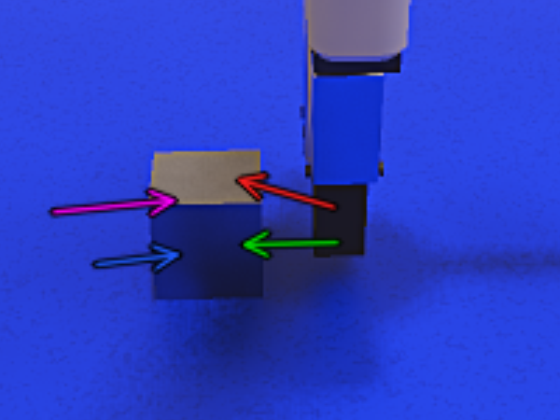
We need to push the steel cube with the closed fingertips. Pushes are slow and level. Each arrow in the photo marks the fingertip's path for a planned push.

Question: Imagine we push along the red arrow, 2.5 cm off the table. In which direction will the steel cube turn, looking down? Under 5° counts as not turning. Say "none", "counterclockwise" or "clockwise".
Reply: counterclockwise
